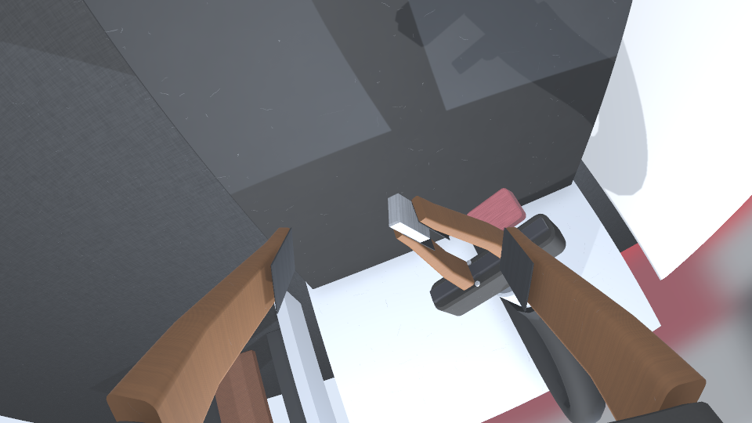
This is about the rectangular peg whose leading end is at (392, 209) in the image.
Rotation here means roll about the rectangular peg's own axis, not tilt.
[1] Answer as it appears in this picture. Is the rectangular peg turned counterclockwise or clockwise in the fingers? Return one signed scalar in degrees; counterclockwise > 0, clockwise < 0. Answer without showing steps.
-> -15

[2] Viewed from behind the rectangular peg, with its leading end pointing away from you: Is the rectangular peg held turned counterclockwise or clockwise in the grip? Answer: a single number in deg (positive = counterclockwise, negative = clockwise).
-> 15

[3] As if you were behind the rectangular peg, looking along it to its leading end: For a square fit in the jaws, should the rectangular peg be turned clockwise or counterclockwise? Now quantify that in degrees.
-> 15 degrees clockwise

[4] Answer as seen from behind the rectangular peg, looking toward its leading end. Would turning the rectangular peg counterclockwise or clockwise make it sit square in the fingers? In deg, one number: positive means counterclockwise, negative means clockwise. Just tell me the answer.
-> -15
